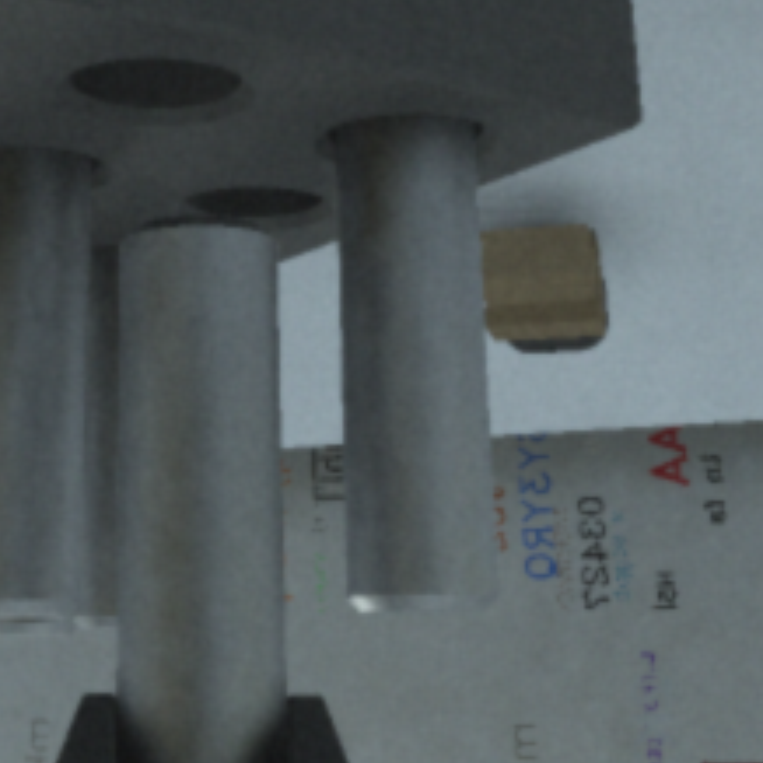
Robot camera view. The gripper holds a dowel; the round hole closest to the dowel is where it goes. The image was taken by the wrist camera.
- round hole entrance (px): (155, 94)
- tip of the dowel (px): (198, 231)
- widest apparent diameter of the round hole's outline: 171 px
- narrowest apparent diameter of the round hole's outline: 58 px
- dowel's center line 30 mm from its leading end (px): (201, 680)
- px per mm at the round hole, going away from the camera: 4.6
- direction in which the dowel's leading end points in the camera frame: [-0.01, -0.95, 0.30]
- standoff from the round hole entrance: 10.6 mm
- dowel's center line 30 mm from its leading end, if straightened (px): (196, 681)
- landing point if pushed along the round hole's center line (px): (199, 89)
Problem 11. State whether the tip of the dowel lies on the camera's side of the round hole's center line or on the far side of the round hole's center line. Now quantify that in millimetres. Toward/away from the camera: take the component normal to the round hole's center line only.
camera's side, 1.2 mm
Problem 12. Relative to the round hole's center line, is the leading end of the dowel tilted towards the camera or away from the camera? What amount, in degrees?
towards, 2 degrees
